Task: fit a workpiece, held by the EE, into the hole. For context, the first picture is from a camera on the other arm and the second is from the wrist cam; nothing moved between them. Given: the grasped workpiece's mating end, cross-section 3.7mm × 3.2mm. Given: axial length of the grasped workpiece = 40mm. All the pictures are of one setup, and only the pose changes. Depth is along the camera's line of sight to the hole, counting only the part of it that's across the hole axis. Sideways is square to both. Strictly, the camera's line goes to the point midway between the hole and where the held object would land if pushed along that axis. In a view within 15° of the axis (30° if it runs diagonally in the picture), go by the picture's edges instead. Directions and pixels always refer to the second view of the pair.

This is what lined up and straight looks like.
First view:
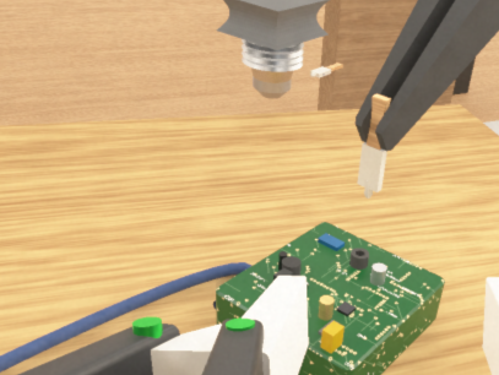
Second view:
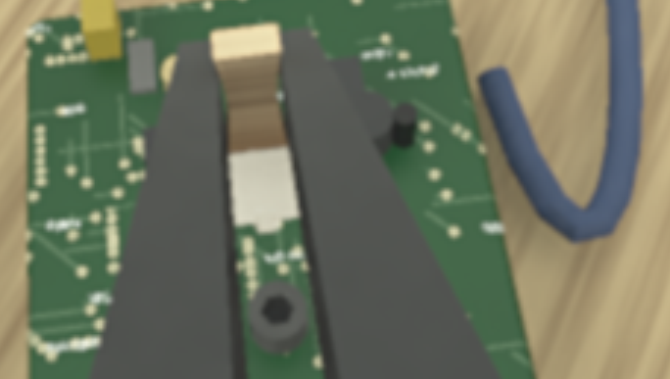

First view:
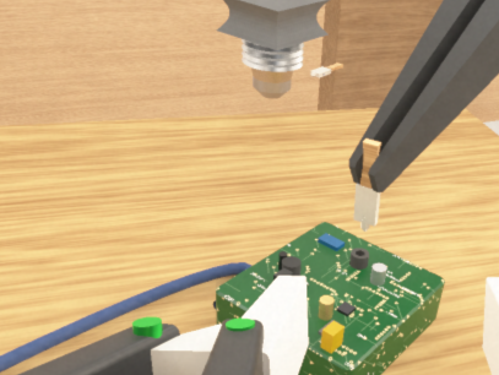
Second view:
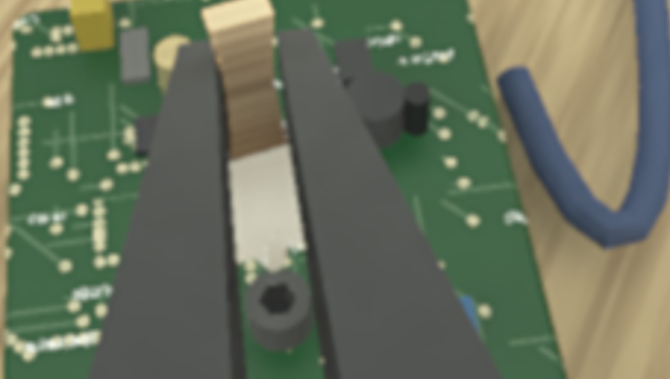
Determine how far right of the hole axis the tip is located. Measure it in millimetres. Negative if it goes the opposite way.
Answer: 0.1
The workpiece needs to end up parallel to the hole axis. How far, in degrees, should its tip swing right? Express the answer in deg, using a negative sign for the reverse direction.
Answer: 0
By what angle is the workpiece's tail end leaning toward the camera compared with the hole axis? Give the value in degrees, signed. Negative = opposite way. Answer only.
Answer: -6
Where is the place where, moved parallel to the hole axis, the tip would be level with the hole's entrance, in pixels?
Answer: [279, 309]
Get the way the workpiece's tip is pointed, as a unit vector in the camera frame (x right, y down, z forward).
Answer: [0.08, 0.74, 0.66]

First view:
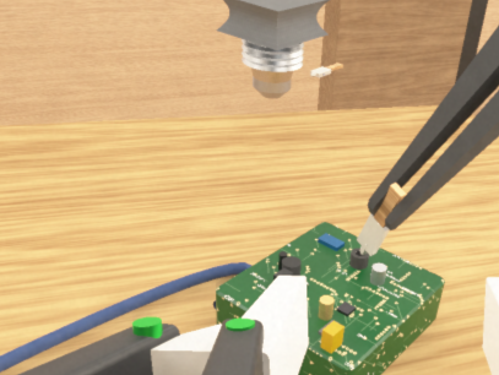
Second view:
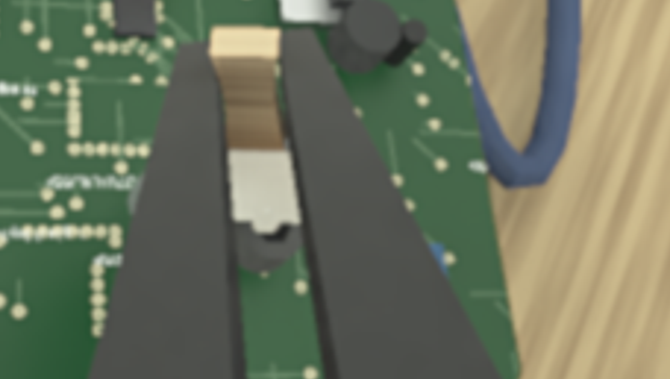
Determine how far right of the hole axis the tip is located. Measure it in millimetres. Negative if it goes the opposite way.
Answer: -1.0
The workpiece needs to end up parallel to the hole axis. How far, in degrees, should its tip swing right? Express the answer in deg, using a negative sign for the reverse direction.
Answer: -21
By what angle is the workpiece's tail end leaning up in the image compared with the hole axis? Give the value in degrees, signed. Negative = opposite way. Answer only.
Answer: 5
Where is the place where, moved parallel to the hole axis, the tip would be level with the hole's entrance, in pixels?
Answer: [265, 226]
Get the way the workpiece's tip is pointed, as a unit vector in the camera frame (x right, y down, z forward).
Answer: [0.04, 0.60, 0.80]

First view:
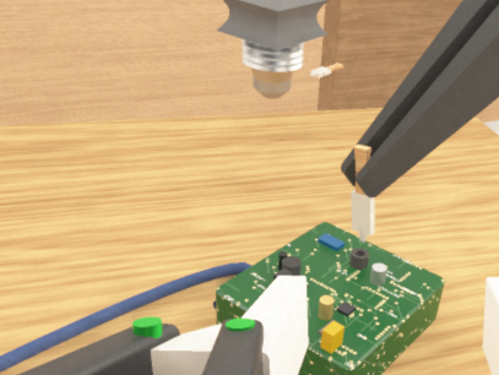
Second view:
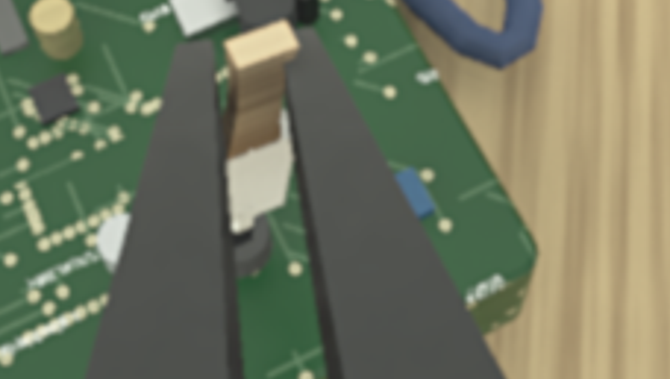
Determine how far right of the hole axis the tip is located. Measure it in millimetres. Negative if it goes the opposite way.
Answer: 0.2
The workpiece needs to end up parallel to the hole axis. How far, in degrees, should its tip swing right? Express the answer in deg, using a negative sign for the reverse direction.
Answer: 9
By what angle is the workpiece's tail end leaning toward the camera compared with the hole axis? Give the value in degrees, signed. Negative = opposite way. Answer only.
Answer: -1
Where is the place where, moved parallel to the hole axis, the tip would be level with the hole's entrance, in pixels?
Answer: [241, 239]
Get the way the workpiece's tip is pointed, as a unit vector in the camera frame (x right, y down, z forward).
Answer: [-0.08, 0.59, 0.81]

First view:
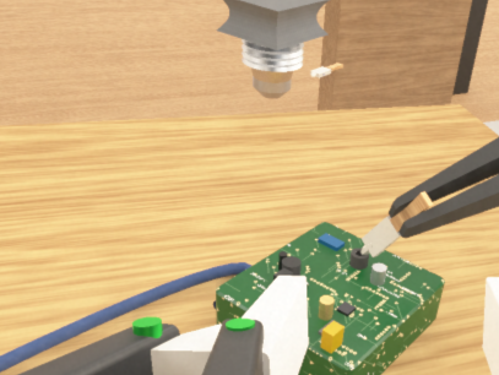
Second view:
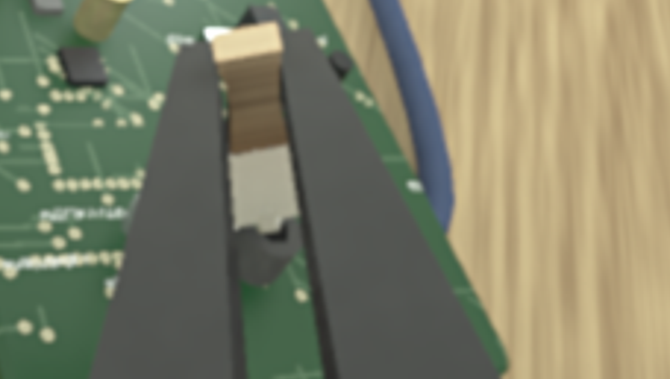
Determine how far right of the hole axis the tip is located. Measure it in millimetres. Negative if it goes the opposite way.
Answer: -0.7
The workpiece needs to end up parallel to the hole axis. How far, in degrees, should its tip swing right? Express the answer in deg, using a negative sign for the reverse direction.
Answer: -16
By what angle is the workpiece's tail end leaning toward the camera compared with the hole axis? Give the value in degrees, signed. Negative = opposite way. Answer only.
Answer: 30
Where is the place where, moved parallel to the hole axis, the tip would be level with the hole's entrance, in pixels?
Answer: [265, 228]
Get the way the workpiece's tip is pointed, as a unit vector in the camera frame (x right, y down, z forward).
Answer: [0.04, 0.60, 0.80]

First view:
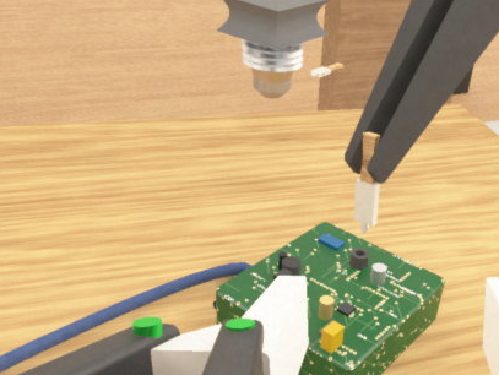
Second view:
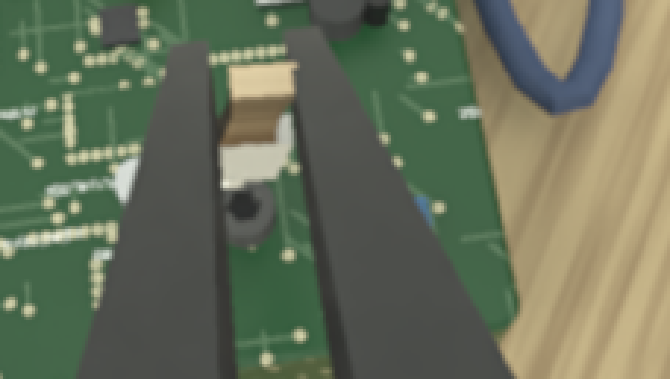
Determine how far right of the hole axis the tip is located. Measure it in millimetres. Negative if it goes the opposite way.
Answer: -0.9
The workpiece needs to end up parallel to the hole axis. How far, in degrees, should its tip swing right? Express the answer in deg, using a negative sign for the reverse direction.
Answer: 7
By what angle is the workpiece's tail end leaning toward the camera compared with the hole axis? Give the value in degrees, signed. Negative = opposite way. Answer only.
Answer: 5
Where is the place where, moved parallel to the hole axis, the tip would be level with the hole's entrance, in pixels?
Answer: [236, 202]
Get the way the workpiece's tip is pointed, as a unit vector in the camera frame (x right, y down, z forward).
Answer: [-0.11, 0.40, 0.91]
